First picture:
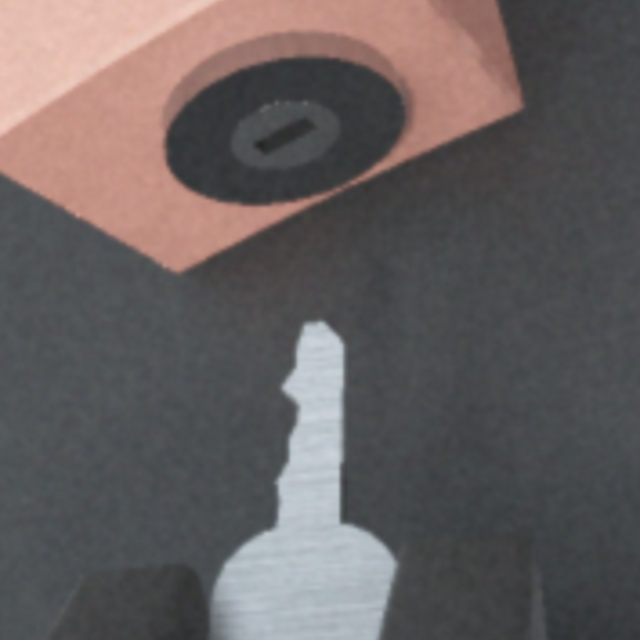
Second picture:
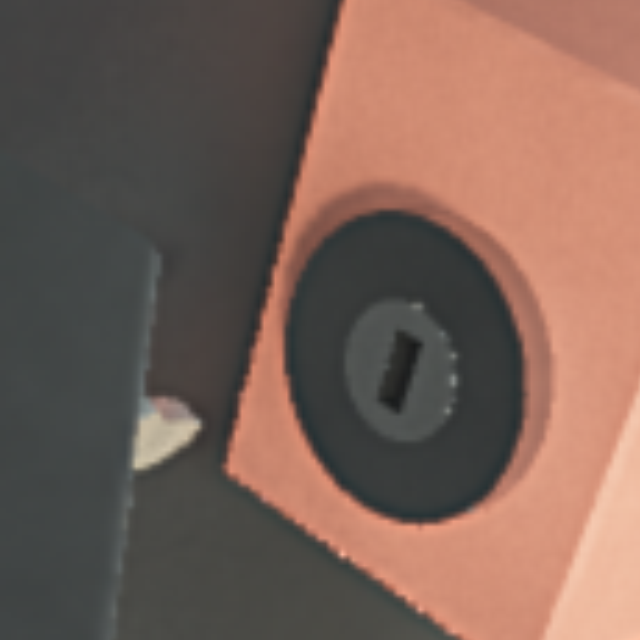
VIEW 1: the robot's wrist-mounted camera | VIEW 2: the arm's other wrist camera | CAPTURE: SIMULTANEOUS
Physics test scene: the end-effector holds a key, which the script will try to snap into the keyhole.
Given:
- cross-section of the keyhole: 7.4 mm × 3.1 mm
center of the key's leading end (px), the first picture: (316, 328)
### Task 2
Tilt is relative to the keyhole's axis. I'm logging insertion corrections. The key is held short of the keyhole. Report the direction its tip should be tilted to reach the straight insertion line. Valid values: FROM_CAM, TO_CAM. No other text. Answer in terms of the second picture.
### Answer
TO_CAM
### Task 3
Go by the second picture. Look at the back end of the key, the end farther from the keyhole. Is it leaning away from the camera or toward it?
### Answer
Toward it
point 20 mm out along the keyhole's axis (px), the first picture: (308, 277)
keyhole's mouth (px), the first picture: (285, 135)
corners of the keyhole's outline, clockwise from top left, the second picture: (397, 326), (423, 342), (400, 415), (376, 399)
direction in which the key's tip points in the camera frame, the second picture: [0.49, -0.20, 0.85]
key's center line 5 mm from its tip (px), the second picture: (144, 427)
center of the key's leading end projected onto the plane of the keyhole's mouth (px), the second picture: (401, 372)
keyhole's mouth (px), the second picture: (399, 371)
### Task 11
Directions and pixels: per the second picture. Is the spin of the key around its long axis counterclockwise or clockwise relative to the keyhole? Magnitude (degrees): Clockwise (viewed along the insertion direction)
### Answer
clockwise, 17°
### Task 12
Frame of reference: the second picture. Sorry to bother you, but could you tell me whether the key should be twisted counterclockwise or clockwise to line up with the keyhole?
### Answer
Counterclockwise
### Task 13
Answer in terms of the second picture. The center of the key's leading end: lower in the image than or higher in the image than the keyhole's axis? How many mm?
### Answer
0 mm
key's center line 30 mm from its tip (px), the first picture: (309, 596)
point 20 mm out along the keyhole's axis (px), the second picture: (241, 407)
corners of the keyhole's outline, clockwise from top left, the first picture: (251, 144), (305, 116), (319, 128), (265, 155)
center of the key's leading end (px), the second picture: (184, 422)
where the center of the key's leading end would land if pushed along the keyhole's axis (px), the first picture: (284, 135)
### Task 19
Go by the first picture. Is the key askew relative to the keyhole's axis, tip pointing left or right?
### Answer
right
